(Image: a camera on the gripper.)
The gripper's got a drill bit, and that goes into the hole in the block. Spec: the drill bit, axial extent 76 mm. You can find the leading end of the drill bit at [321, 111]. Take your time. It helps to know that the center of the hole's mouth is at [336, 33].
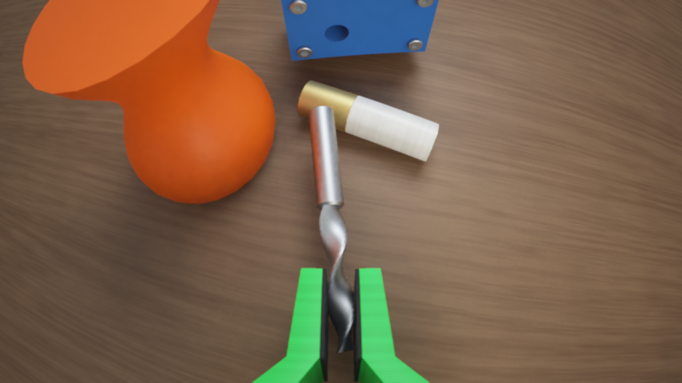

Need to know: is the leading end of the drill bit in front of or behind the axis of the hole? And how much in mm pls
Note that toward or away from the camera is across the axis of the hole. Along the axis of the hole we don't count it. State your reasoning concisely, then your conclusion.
Leading end at [321, 111], hole at [336, 33]
Gap along the axis ≈ 31.0 mm
Pushed straight in, it lands at [314, 44]
Its miss has a component of 8.2 px away from the viewer
Scale that way ≈ 1.8 px/mm
Offset = 8.2 / 1.8 = 4.6 mm
Final answer: 4.6 mm behind
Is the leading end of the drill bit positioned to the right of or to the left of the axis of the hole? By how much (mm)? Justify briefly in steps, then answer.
Leading end at [321, 111], hole at [336, 33]
Gap along the axis ≈ 31.0 mm
Pushed straight in, it lands at [314, 44]
Its miss has a component of 23.1 px to the left
Scale that way ≈ 2.66 px/mm
Offset = 23.1 / 2.66 = 8.7 mm
Final answer: 8.7 mm left
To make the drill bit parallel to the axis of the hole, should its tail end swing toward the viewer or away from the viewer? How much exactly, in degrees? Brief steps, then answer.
Leading end at [321, 111]
50 mm back along its center line: [336, 260]
If it were straight, that would be at [336, 260]
The difference has a component of 0.1 px toward the viewer
At about 0.56 px/mm, that's 0.1 / 0.56 = 0.2 mm
Its tail end leans asin(0.2 / 50) = 0° that way
Final answer: 0 degrees
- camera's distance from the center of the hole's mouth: 13.8 cm
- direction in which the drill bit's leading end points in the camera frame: [-0.11, -0.93, 0.36]
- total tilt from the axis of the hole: 0 degrees
